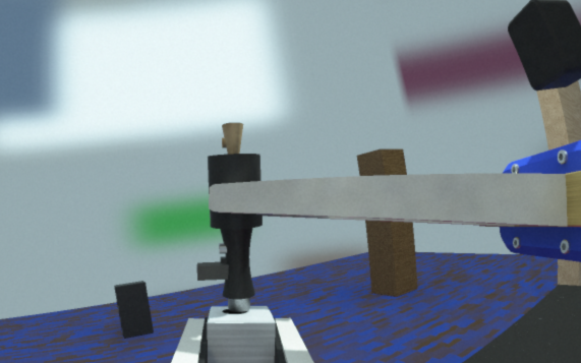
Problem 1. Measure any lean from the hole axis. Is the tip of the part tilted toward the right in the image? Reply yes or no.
yes
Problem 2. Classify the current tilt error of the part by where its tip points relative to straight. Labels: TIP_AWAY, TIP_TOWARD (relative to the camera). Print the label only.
TIP_AWAY
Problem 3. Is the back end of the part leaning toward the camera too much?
Yes
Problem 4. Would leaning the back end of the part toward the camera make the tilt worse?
Yes
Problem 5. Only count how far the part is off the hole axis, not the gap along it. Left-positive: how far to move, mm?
2 mm
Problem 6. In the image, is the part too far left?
No
